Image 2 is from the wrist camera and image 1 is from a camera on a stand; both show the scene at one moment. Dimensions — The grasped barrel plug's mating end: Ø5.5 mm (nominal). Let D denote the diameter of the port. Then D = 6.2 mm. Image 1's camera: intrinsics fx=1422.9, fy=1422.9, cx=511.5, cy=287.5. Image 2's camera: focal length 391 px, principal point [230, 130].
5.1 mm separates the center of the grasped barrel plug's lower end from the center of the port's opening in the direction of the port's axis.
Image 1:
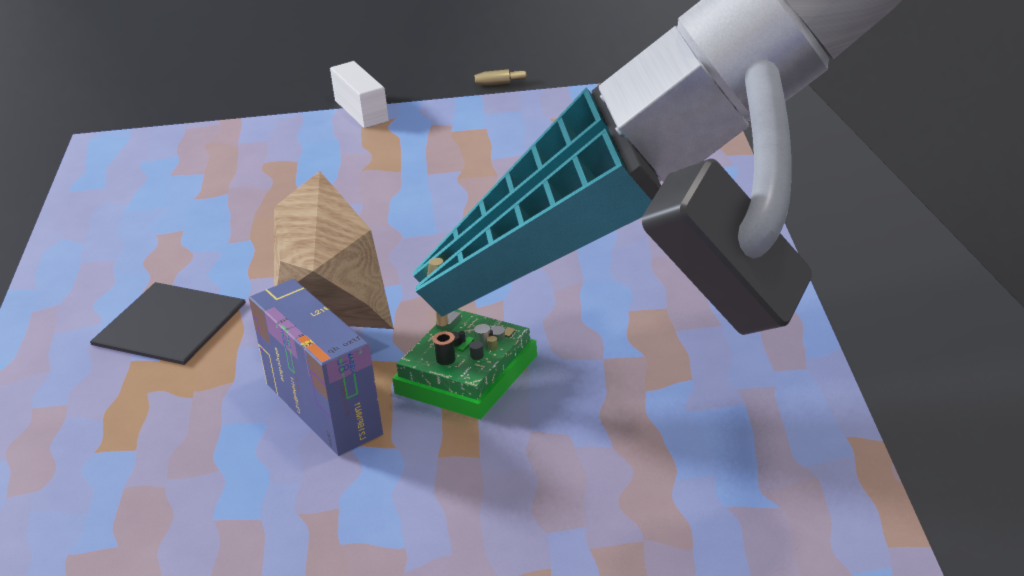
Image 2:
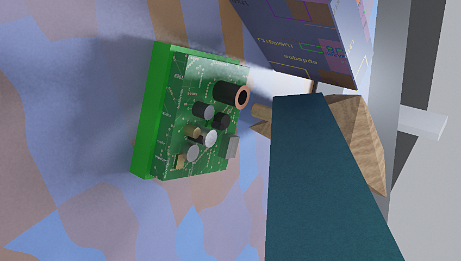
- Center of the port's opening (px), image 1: [443, 338]
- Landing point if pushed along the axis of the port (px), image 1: [443, 333]
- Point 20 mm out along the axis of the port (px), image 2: [286, 110]
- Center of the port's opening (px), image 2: [242, 97]
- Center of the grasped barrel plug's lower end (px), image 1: [442, 323]
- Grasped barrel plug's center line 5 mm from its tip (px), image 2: [263, 112]
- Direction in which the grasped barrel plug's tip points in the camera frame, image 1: [0.06, 0.83, 0.55]
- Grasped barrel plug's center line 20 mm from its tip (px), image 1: [438, 286]
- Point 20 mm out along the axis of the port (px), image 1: [438, 301]
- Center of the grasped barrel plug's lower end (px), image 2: [253, 109]
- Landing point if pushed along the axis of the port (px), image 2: [243, 106]

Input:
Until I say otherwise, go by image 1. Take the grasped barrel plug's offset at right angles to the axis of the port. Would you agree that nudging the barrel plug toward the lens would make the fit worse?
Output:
No

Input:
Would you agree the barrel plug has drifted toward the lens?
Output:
No
